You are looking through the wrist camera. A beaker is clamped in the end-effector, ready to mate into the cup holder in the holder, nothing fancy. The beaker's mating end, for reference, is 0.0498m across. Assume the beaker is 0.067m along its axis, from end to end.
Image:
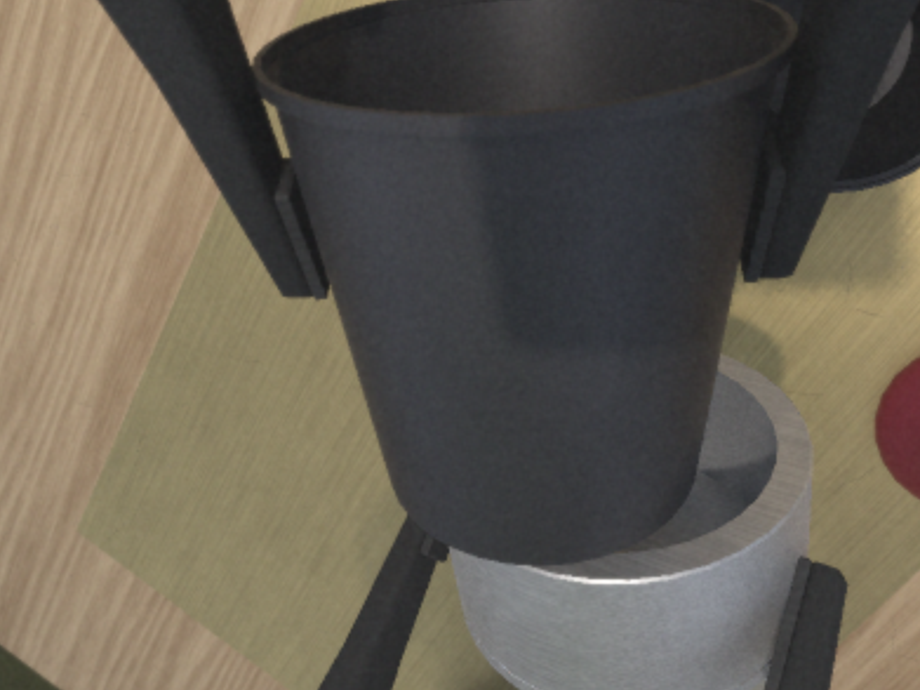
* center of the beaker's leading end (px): (540, 447)
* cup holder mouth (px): (614, 436)
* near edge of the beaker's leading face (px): (547, 565)
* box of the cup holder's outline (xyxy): [463, 351, 776, 552]
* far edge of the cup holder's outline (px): (600, 353)
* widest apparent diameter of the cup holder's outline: 314 px
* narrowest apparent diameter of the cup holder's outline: 199 px
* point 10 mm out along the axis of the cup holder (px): (610, 388)
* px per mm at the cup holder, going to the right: 5.9
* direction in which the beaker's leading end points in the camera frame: [0.07, 0.87, 0.49]
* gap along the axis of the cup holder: 3.6 mm
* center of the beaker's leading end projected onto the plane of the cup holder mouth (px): (543, 464)
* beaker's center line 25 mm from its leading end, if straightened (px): (522, 316)
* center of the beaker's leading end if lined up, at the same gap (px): (613, 419)
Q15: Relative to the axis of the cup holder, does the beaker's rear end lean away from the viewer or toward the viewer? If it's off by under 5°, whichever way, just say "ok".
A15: ok
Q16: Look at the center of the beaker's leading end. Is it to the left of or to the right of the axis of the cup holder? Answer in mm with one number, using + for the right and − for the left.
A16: -12.3
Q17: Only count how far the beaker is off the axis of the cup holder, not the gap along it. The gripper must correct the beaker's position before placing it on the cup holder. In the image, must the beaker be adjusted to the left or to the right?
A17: To the right
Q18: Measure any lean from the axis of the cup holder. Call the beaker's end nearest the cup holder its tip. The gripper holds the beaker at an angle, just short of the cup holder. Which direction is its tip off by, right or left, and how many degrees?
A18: Left, 4 degrees
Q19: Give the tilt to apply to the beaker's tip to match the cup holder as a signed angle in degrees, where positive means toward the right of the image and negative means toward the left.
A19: +4°
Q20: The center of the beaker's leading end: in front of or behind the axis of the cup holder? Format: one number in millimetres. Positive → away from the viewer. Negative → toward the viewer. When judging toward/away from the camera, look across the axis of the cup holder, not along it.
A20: -5.4
